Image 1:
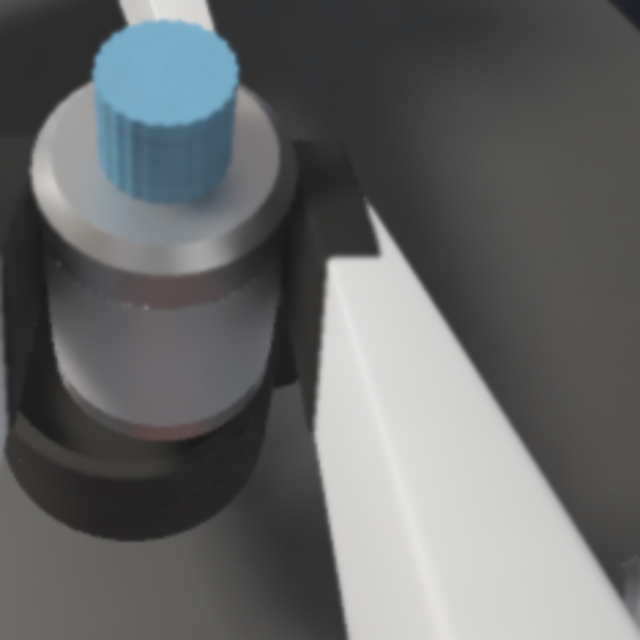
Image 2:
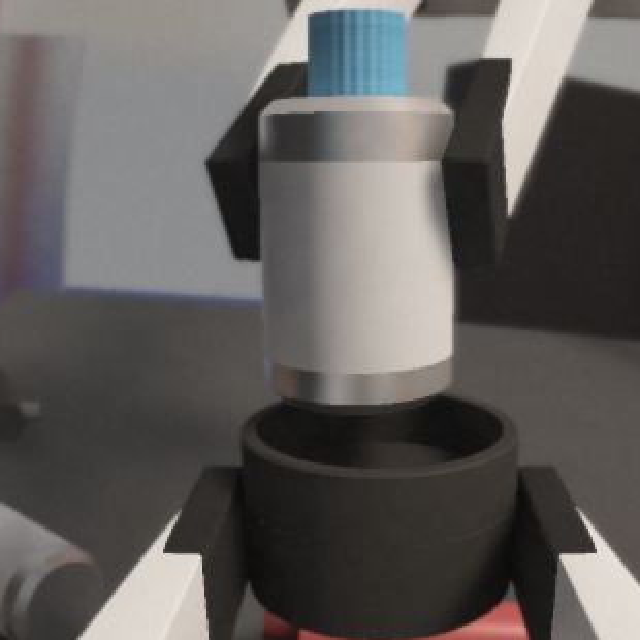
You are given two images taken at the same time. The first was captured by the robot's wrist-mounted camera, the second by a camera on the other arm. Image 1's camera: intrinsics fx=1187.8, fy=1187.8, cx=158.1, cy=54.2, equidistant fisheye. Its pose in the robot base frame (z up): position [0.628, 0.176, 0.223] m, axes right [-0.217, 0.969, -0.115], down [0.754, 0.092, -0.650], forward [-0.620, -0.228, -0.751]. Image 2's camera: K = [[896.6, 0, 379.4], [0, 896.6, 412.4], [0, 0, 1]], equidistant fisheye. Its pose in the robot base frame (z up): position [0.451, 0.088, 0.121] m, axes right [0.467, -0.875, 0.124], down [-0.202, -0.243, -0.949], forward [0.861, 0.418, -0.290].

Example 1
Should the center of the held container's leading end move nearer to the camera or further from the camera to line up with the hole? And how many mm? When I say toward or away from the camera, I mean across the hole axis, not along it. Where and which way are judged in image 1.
Further, 4 mm
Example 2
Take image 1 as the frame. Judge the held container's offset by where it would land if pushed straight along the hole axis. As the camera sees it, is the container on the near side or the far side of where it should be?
the near side
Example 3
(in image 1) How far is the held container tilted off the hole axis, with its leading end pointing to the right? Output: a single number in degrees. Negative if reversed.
0
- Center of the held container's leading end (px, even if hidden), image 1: [162, 352]
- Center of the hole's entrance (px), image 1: [129, 341]
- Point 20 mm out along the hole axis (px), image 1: [127, 260]
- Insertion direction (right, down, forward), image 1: [0.00, 0.68, 0.73]
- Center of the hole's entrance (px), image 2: [379, 424]
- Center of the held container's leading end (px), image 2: [358, 391]
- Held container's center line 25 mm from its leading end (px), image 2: [357, 220]
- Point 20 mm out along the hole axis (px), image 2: [379, 285]
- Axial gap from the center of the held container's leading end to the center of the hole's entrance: 4 mm
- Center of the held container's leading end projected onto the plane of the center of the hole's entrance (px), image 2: [358, 414]
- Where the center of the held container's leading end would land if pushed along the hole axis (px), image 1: [161, 365]
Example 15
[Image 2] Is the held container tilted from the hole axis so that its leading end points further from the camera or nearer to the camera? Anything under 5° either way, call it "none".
none
